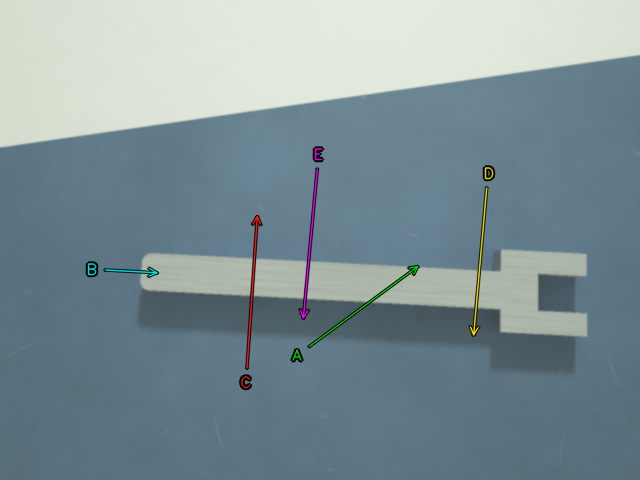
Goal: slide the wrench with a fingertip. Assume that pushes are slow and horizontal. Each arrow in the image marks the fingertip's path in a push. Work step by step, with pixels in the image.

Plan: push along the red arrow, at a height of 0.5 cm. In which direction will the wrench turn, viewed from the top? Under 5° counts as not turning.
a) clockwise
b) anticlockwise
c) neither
Center of mass: (382, 284)
Path: (246, 368) to (257, 216)
Looking along the push, its line passes 6.2 cm left of the center of mass.
Pushing on the left turns it clockwise.
Answer: a
